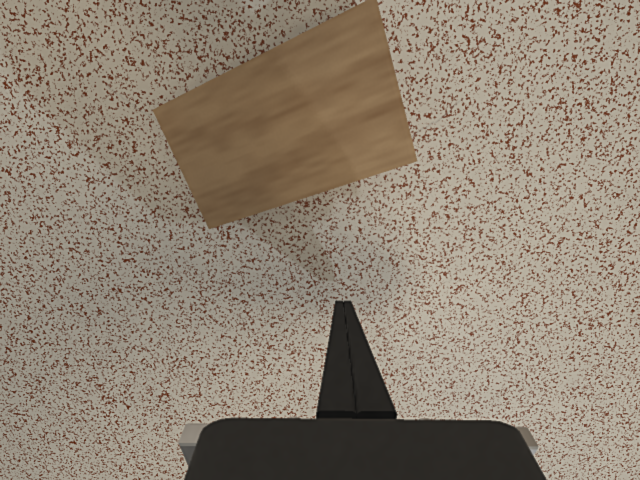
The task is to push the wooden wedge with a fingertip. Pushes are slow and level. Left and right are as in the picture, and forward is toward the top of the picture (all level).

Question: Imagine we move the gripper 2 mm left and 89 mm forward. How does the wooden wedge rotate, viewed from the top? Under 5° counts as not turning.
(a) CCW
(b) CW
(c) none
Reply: a

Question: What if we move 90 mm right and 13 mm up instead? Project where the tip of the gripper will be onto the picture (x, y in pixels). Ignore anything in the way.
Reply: (550, 320)

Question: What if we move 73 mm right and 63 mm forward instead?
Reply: (519, 171)

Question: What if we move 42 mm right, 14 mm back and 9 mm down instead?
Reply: (422, 321)

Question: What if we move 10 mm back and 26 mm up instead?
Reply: (346, 360)

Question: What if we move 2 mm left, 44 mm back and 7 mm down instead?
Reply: (335, 371)

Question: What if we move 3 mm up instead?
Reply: (343, 308)
